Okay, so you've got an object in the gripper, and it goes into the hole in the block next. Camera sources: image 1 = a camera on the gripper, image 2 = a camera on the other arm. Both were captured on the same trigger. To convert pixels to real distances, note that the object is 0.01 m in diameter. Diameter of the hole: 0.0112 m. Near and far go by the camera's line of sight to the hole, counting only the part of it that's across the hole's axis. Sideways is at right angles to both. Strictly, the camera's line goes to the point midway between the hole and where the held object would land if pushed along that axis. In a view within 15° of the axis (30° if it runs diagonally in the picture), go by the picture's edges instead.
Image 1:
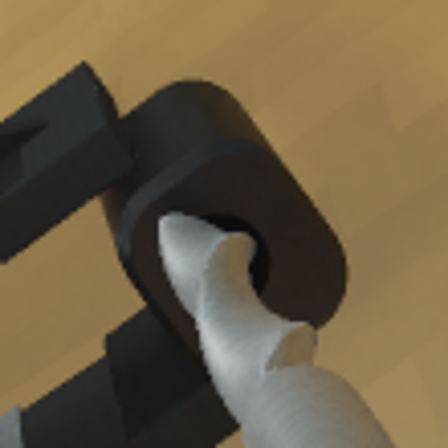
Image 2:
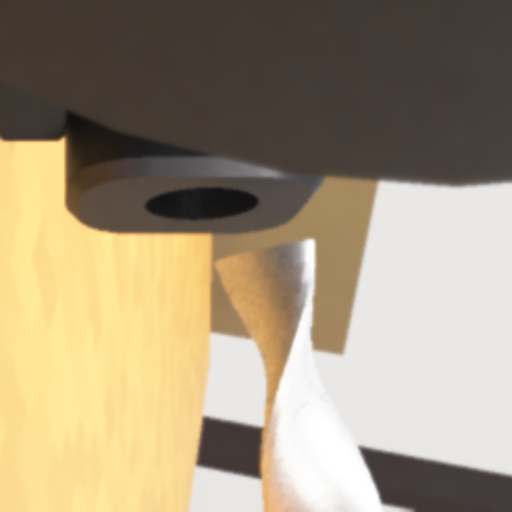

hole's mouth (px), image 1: (221, 262)
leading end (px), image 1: (201, 242)
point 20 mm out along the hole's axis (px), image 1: (270, 359)
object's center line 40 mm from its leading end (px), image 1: (287, 397)
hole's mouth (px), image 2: (201, 204)
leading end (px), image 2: (262, 252)
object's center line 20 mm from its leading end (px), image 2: (314, 478)
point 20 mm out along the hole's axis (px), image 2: (217, 422)
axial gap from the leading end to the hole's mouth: 5 mm
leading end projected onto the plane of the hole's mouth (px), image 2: (257, 204)
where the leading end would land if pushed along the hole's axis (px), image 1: (191, 223)
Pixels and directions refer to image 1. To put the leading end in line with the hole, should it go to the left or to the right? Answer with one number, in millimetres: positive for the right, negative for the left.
1
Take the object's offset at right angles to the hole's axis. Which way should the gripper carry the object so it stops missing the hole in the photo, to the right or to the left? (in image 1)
It should carry it to the right.
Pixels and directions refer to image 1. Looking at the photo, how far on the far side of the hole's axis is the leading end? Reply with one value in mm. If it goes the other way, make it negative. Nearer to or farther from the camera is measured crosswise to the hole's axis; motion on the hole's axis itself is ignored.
-5
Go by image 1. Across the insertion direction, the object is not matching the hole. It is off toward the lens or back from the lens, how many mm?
Toward the lens, 5 mm.
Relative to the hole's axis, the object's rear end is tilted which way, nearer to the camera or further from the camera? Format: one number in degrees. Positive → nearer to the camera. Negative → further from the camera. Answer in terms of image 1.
9
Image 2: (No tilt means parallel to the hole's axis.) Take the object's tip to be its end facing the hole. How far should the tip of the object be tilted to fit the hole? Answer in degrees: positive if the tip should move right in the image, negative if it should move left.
+7°
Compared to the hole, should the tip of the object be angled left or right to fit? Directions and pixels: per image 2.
Right.
